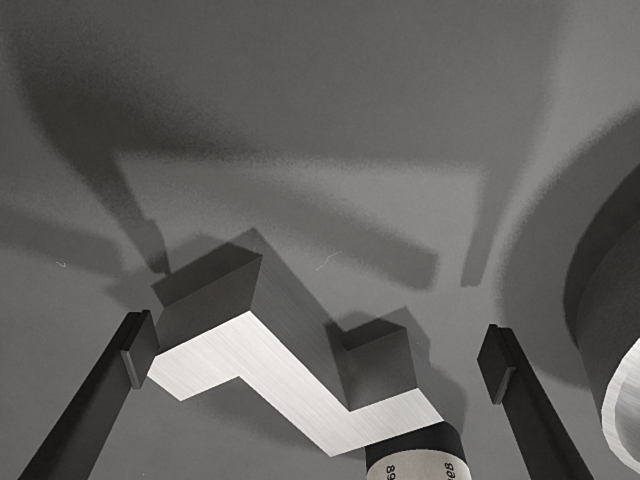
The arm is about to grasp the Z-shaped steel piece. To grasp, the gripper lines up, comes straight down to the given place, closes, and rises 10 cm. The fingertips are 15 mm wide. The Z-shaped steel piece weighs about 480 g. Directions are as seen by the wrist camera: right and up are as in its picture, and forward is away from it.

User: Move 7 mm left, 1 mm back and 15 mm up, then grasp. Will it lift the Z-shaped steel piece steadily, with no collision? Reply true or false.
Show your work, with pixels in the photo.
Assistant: Open fingertips: (132, 275) and (459, 288)
Their height above the table: 14 mm
Way in: clear.
The fingers overlap it by 11 mm from their tips.
They only catch its edge, so the first finger pushes it aside.
Answer: false

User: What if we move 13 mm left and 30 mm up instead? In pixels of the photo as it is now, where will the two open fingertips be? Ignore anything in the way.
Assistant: (112, 225) and (438, 239)

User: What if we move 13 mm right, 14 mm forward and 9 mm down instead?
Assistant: (212, 347) and (505, 359)

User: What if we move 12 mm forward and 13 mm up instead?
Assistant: (170, 280) and (467, 292)
